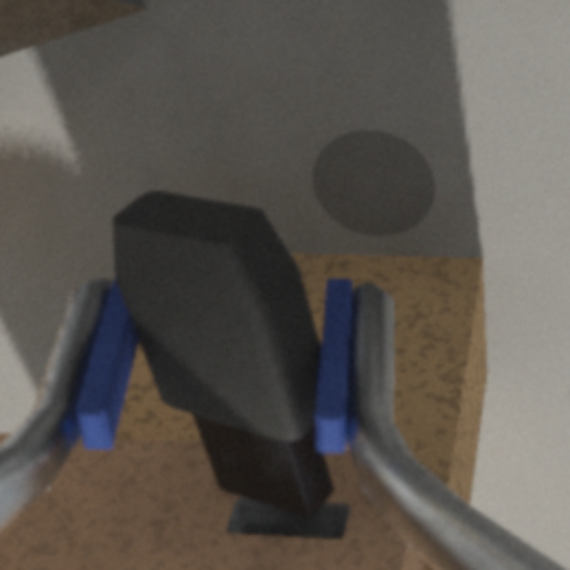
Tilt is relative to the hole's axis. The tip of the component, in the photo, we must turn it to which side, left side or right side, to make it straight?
left
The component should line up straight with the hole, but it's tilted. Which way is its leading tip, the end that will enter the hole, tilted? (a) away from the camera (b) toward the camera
b
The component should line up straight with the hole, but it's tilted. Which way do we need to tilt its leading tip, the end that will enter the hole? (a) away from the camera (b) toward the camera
a
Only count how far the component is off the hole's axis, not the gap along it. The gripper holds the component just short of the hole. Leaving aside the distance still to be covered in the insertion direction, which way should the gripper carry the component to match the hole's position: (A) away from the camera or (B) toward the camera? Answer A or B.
B
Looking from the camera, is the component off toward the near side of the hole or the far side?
Far side
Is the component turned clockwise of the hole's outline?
Yes.
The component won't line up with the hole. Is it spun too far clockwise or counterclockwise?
It's spun 23° too far clockwise.
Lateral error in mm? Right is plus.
-0.6 mm
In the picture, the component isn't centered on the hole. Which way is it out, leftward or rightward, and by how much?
Leftward, 0.6 mm
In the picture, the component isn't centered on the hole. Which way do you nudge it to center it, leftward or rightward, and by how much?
Rightward, 0.6 mm
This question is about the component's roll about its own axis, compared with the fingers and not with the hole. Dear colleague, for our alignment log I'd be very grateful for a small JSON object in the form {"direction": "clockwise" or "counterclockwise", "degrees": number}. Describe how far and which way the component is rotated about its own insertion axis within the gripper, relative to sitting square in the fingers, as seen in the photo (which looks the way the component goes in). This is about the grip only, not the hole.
{"direction": "clockwise", "degrees": 31}
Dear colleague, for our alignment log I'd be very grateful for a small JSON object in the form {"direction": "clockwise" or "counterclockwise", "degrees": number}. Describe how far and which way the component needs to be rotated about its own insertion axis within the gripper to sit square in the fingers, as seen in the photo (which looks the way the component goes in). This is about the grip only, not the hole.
{"direction": "counterclockwise", "degrees": 31}
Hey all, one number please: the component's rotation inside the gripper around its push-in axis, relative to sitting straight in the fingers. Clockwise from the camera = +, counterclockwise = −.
31°
